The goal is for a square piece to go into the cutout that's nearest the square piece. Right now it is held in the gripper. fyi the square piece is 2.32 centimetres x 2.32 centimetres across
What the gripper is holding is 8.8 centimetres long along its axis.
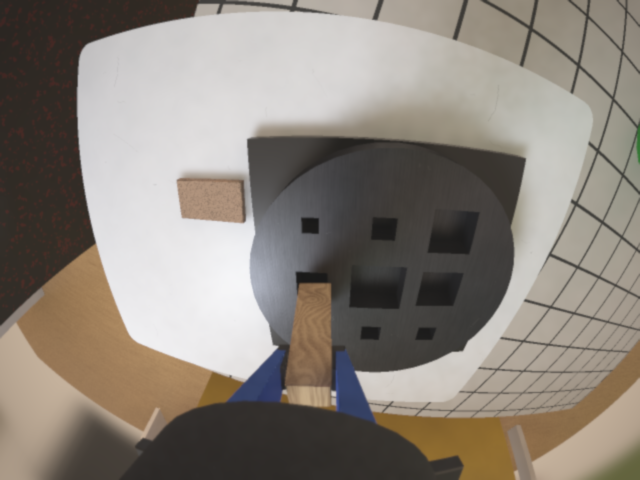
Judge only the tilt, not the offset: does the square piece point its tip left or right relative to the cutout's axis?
left
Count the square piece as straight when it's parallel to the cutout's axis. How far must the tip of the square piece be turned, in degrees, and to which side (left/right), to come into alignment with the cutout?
4.6 degrees, right
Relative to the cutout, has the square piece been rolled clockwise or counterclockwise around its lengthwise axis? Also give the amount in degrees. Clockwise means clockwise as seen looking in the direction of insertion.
0.7° counterclockwise
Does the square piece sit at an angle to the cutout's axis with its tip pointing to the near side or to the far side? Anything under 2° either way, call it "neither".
neither
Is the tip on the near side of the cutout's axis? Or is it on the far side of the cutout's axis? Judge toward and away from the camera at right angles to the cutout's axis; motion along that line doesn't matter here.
far side
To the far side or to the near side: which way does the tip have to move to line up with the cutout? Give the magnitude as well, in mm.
5 mm to the near side
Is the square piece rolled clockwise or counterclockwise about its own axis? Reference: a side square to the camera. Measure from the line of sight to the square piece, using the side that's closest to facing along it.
counterclockwise
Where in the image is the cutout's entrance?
(311, 285)
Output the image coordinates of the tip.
(315, 295)
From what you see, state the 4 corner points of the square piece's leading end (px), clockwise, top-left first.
(300, 283), (329, 283), (329, 305), (302, 305)
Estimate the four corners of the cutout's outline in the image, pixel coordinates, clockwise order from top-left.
(295, 271), (327, 273), (327, 298), (297, 296)
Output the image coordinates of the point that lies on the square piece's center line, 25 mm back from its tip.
(314, 317)
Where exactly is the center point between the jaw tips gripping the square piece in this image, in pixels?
(311, 355)
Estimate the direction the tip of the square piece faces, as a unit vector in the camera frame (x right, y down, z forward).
[0.00, -0.44, 0.90]
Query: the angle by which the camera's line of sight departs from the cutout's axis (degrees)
38.1
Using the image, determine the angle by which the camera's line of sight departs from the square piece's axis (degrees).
38.9
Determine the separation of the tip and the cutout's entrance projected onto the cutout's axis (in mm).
4
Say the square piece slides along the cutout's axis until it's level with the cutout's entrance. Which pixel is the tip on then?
(316, 291)
